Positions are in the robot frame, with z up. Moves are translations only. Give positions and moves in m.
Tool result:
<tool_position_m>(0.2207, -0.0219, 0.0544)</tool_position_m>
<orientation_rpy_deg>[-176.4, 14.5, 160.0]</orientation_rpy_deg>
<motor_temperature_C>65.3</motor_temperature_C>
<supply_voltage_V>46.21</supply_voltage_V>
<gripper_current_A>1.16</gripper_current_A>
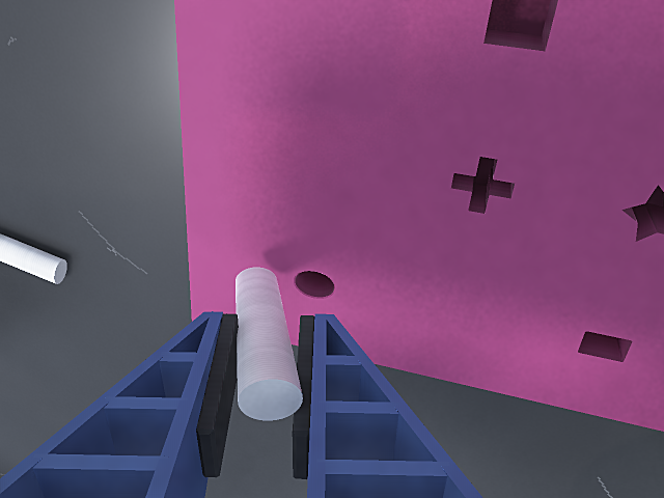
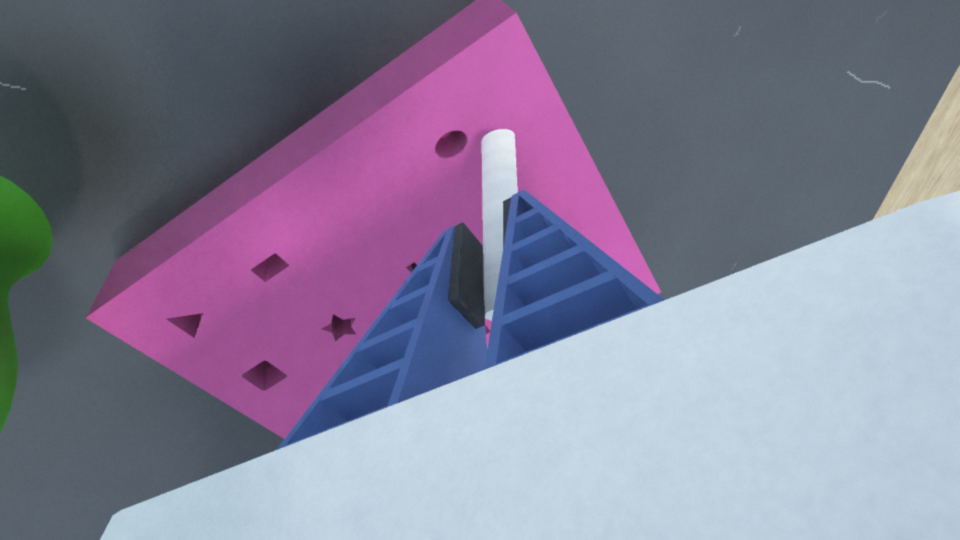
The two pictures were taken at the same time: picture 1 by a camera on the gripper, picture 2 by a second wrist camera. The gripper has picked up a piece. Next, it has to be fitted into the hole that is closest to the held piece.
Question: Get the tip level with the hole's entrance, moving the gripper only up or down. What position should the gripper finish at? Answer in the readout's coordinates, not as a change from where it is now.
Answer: (0.2207, -0.0219, 0.0478)
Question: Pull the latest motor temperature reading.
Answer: 65.3 C
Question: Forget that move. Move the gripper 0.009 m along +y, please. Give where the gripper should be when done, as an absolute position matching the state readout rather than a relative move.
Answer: (0.2207, -0.0129, 0.0544)
